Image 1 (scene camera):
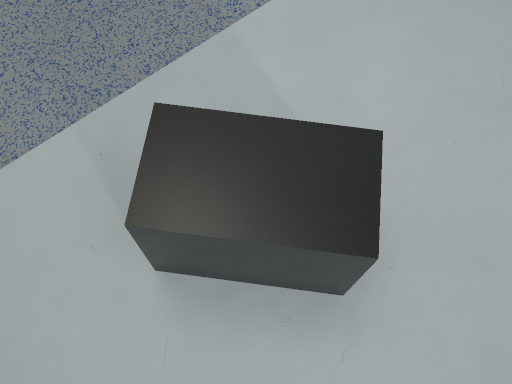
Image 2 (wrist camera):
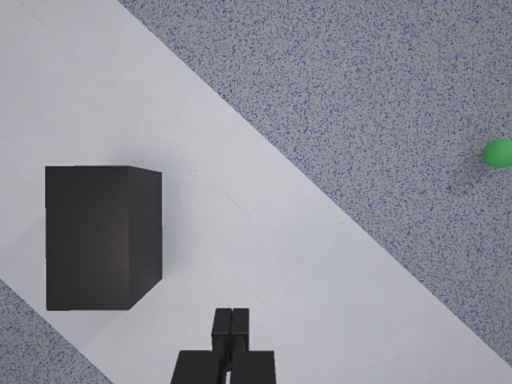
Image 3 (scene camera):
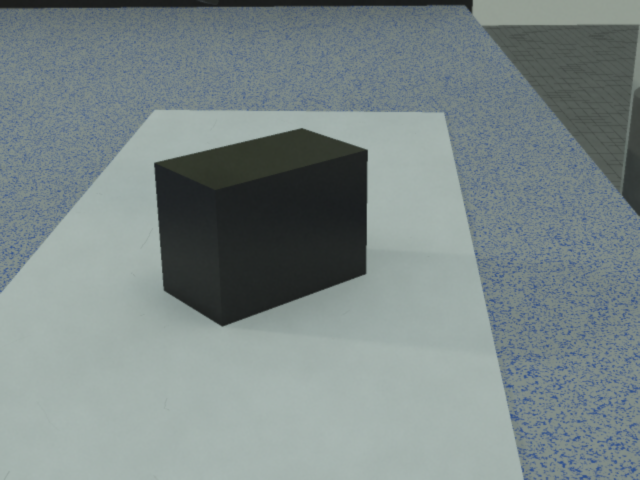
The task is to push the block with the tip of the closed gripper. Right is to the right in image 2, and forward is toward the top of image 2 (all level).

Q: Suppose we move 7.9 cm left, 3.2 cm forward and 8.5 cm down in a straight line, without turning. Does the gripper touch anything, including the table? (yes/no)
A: yes
